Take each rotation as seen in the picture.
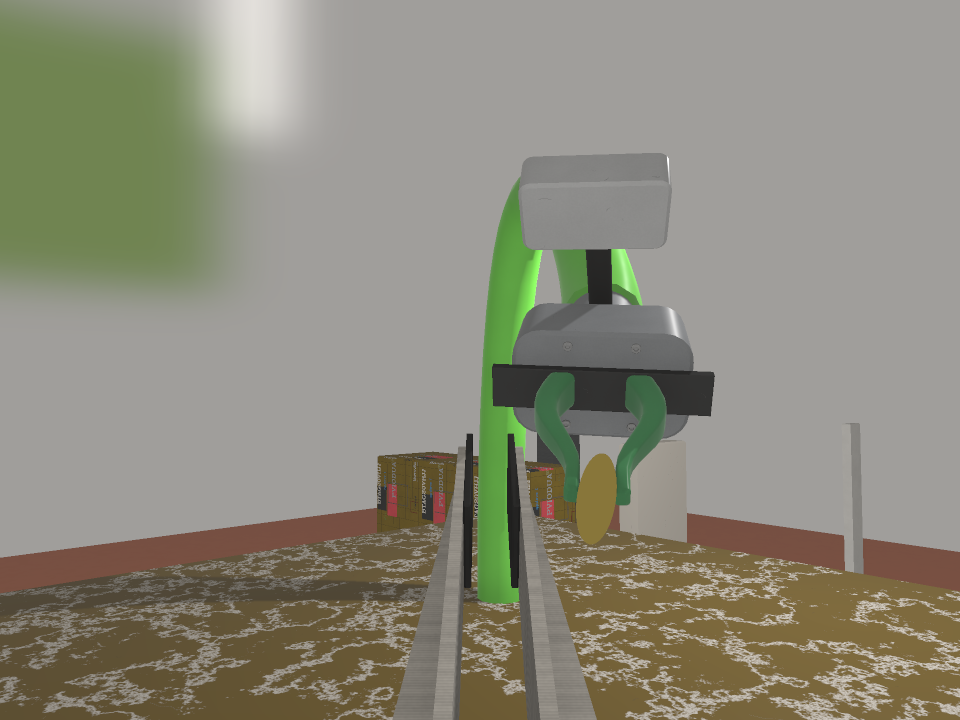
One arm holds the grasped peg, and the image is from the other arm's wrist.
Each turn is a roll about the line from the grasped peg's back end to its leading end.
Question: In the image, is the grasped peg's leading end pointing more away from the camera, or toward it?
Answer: toward

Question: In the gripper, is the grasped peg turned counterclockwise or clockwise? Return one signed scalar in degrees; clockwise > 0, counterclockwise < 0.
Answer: 7
